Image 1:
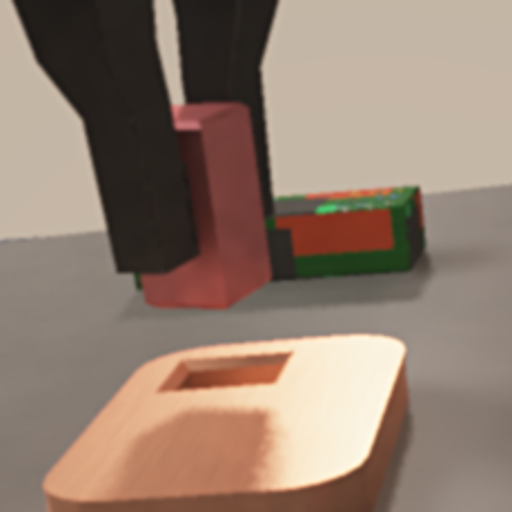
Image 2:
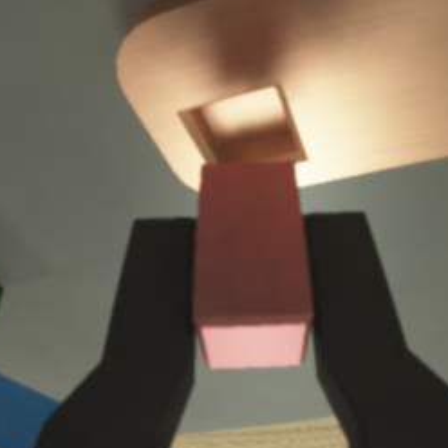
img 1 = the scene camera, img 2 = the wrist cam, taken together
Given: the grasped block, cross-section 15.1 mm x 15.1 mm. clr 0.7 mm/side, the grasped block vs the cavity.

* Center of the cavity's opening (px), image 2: (245,137)
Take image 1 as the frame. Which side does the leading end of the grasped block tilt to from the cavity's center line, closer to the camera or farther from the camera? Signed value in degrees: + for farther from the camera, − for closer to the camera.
+2.9
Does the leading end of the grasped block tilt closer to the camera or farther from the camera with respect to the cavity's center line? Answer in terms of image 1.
Farther
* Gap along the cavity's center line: 0.0129 m
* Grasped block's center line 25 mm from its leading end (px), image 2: (253,320)
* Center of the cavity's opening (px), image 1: (226,371)
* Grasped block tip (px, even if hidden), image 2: (248,190)
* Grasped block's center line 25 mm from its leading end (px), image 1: (186,141)
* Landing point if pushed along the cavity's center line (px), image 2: (250,139)
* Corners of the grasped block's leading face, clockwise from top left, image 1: (154,307), (195,283), (264,285), (225,309)
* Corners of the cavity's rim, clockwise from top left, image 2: (187,116), (274,92), (299,157), (220,175)
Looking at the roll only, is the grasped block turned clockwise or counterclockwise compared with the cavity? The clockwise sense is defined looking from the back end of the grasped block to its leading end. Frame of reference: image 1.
Clockwise
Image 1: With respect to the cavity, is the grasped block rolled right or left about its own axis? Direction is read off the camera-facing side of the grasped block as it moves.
Left
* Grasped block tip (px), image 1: (210,296)
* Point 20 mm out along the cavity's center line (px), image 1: (209,251)
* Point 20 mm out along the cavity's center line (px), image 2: (241,220)
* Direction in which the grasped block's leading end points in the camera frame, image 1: [0.11, 0.90, 0.42]
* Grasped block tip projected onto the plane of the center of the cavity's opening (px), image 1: (221,372)
